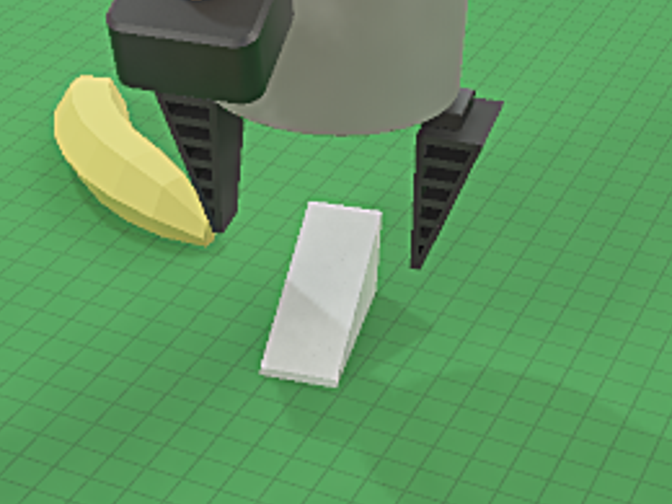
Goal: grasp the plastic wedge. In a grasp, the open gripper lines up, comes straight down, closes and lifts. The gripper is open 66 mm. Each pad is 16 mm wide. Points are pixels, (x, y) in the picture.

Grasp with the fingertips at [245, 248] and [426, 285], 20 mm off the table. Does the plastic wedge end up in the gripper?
Yes.
